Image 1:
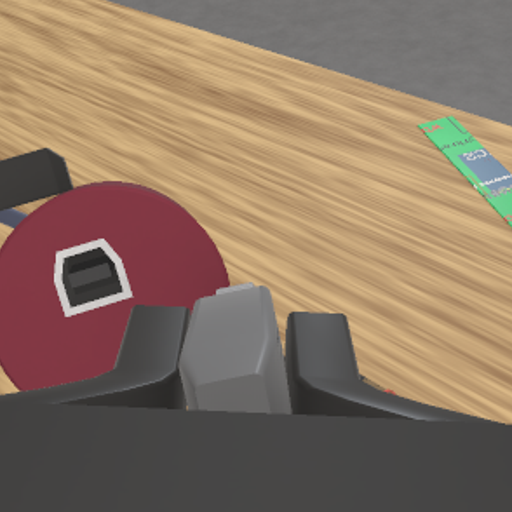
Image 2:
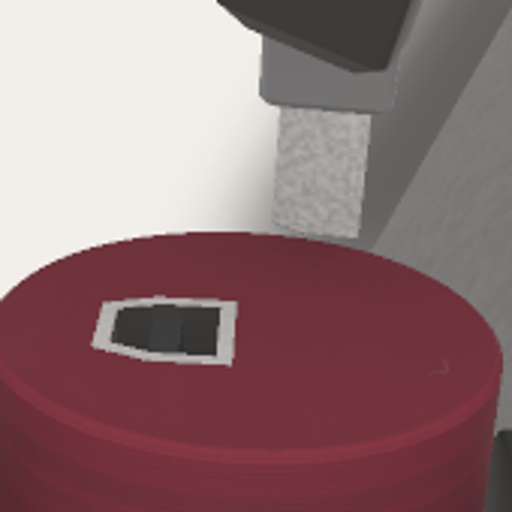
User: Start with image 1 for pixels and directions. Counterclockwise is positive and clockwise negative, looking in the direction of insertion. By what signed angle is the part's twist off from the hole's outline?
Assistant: -4.0°

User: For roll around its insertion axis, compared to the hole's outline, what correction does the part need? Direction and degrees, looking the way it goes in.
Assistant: Counterclockwise 4.0°

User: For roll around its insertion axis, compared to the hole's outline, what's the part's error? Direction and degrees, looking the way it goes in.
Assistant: Clockwise 4.0°

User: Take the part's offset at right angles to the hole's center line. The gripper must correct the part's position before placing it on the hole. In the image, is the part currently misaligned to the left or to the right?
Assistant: To the right

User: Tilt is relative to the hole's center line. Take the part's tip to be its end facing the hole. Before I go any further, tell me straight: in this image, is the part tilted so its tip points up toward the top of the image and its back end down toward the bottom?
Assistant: Yes

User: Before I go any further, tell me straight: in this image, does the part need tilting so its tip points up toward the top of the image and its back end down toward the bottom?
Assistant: No

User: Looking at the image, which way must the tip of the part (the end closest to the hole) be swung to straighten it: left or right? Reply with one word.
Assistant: left

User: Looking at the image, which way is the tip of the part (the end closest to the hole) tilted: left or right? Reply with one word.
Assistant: right

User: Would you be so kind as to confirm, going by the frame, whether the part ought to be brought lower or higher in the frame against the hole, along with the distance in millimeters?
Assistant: Higher, 5.1 mm

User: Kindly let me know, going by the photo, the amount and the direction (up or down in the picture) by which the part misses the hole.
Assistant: Down, 5.1 mm

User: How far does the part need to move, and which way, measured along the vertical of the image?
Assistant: 5.1 mm toward the top
